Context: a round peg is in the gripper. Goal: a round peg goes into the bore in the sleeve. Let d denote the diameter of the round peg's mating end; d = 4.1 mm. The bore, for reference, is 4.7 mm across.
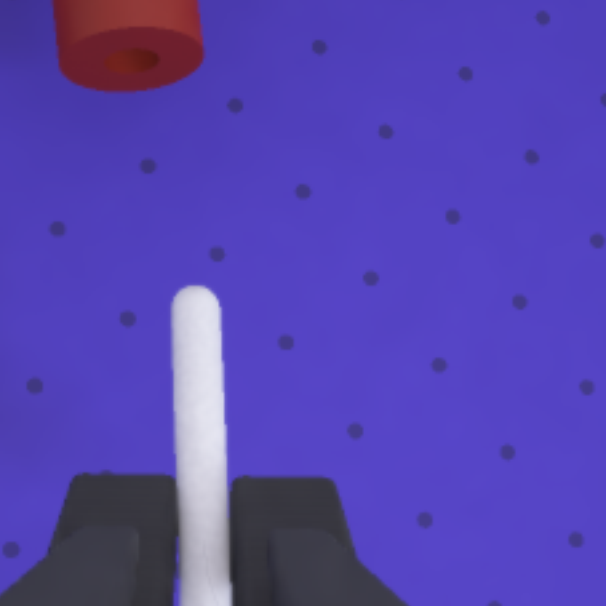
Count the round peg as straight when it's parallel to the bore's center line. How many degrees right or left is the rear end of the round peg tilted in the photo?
4.2° left.
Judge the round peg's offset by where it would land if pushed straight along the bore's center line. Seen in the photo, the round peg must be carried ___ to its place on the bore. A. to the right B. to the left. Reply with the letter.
B
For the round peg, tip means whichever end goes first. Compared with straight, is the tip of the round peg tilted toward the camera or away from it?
The tip is tilted 7.6° away from the camera.
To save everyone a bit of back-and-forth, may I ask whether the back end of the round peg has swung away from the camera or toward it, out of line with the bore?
Toward
